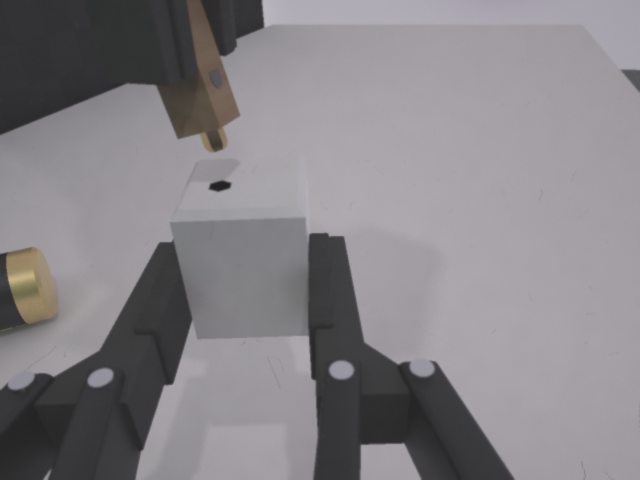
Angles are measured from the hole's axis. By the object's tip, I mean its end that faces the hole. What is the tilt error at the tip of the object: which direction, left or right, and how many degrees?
Right, 12°
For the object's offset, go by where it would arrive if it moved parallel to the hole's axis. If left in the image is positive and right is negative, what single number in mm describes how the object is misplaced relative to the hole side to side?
-1.0 mm
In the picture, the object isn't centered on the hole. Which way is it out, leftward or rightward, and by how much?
Rightward, 1.0 mm
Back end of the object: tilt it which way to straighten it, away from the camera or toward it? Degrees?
Toward the camera, 13°
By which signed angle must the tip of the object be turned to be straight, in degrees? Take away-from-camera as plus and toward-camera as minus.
+13°
